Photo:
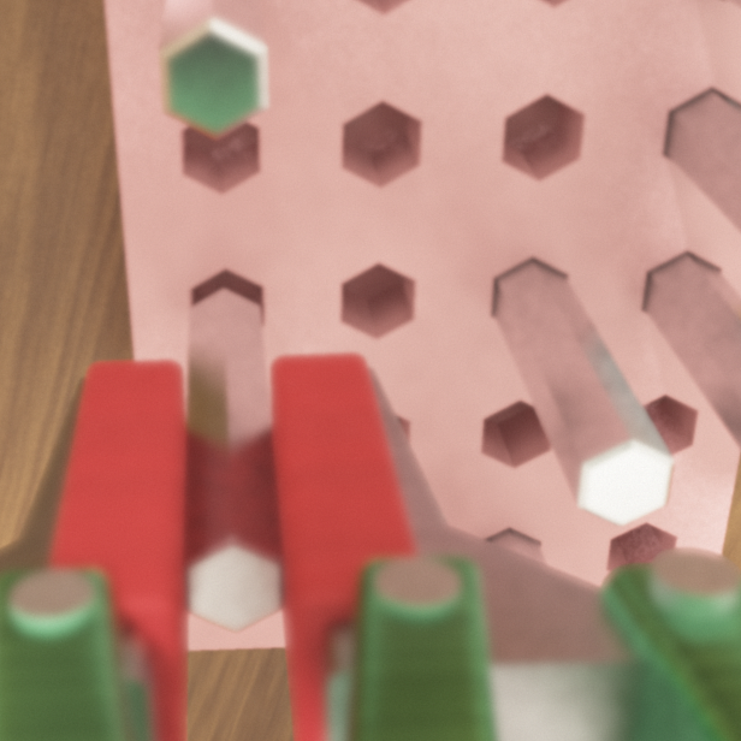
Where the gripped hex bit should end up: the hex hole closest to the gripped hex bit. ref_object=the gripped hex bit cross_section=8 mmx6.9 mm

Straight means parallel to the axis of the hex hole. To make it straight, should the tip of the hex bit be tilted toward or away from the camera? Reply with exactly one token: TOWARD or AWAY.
TOWARD

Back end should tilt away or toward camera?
away

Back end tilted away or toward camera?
toward
